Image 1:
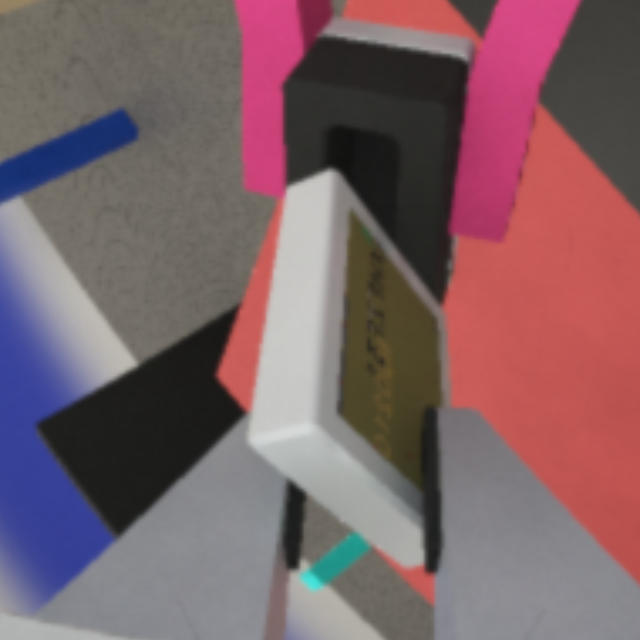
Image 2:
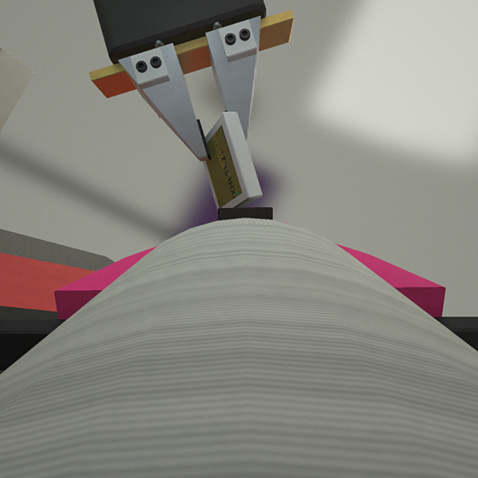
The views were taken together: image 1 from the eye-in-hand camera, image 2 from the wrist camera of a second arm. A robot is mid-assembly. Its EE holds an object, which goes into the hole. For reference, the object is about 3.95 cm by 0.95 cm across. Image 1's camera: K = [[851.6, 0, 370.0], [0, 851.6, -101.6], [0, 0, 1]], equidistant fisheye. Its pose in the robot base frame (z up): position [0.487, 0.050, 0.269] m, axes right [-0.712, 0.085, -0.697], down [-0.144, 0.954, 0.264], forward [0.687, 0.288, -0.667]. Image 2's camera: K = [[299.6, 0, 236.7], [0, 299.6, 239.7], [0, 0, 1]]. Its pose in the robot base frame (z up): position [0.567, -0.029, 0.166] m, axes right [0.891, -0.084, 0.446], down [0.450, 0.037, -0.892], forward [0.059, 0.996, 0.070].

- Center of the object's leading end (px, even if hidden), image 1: (370,255)
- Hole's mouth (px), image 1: (359,231)
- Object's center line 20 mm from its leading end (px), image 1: (368,345)
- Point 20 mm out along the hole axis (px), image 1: (319,310)
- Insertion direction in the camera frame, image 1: [0.29, -0.30, 0.91]
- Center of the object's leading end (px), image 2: (239,208)
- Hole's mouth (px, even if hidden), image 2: (245,214)
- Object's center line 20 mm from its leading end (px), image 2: (229,175)
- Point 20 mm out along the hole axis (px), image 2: (244,180)
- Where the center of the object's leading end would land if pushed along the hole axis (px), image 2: (239,214)
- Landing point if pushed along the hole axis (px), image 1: (377,240)
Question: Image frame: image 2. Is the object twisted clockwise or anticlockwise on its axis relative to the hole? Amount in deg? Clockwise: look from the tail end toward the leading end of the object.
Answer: Anticlockwise, 30°
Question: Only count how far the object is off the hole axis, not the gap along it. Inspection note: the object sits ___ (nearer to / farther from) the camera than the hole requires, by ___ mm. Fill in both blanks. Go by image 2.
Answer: Farther from, 1.2 mm
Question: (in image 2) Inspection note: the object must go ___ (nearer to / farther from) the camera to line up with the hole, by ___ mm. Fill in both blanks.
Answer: Nearer to, 1.2 mm
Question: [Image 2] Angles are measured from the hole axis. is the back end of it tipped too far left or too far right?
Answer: left
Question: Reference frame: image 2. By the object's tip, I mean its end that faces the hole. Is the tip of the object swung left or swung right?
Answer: It's swung right.
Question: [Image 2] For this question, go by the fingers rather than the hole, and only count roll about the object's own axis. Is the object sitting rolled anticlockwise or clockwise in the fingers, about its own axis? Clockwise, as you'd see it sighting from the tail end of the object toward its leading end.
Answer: Anticlockwise
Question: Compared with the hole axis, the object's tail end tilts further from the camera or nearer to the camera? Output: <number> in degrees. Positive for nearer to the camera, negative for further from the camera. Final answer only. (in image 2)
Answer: -1
